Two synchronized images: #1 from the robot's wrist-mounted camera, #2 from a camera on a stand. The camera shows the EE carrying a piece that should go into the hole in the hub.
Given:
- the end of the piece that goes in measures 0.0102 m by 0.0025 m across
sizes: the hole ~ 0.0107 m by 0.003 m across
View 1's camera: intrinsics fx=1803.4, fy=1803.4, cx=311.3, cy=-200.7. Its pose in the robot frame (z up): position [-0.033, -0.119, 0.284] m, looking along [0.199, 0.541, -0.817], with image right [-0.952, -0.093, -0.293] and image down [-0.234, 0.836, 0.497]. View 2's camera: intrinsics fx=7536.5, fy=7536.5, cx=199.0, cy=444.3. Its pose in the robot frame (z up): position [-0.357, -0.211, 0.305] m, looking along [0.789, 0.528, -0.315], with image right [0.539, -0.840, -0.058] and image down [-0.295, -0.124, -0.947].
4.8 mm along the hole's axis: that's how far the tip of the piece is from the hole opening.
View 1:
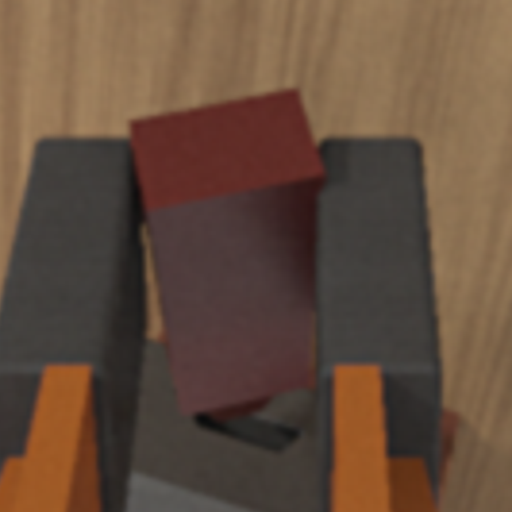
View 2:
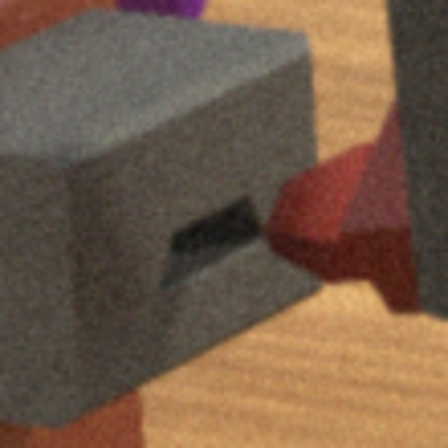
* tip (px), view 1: [238, 411]
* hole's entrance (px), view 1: [243, 425]
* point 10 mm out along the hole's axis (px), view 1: [251, 353]
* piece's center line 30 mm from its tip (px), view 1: [228, 217]
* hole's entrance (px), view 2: [212, 241]
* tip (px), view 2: [279, 212]
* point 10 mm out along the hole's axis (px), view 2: [358, 260]
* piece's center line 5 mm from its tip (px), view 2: [352, 205]
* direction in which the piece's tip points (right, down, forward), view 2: [-0.84, 0.06, 0.55]
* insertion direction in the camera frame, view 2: [-0.84, -0.12, 0.53]
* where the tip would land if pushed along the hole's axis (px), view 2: [210, 203]
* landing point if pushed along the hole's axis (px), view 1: [235, 444]
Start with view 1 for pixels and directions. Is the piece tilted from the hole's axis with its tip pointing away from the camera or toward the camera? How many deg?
away, 9.7°
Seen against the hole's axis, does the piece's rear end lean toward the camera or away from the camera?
toward
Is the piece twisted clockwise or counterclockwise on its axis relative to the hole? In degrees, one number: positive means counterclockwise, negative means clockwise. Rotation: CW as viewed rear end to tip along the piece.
31.5
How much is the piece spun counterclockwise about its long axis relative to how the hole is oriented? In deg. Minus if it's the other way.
31.5
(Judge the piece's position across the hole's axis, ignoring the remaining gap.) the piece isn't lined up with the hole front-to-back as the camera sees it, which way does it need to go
back, away from the camera
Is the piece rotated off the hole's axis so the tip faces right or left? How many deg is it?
right, 4.7°
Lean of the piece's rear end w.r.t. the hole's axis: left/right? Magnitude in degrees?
left, 4.7°
